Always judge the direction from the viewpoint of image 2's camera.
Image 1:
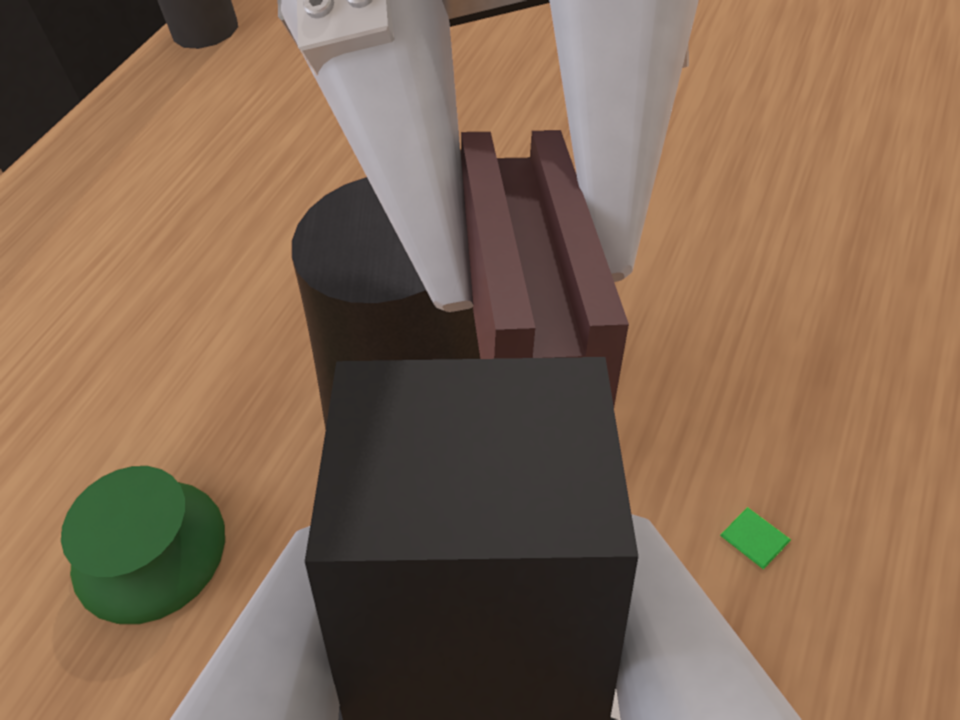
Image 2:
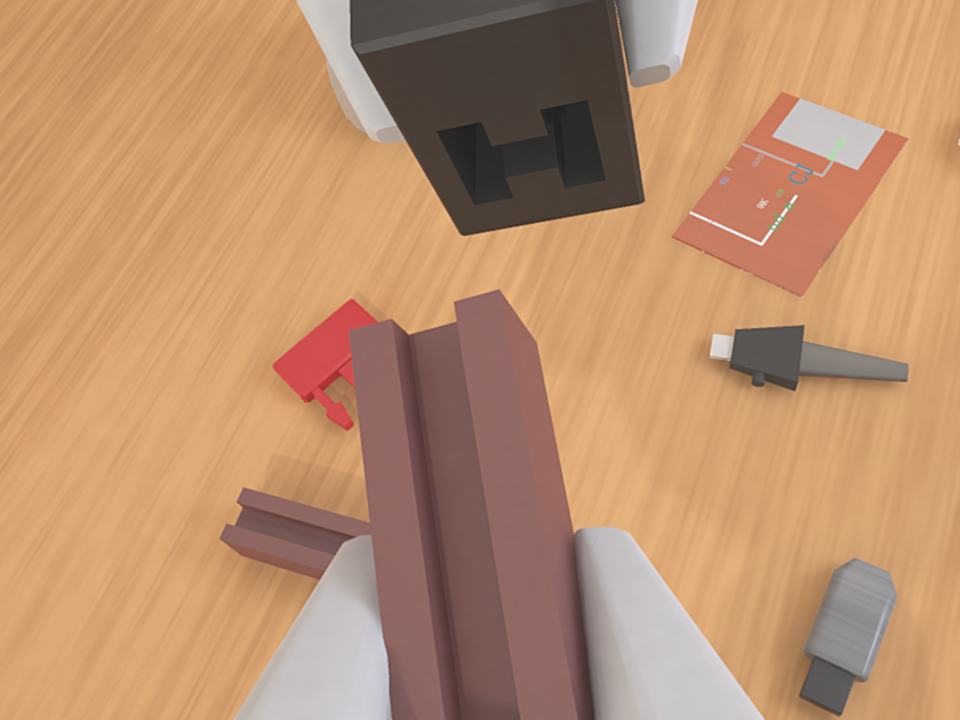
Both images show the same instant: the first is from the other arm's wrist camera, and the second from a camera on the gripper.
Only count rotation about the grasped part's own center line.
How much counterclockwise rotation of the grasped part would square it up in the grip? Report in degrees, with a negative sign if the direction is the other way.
-16
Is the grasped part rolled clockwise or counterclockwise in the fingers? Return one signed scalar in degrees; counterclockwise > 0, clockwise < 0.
16
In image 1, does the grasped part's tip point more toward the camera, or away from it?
toward
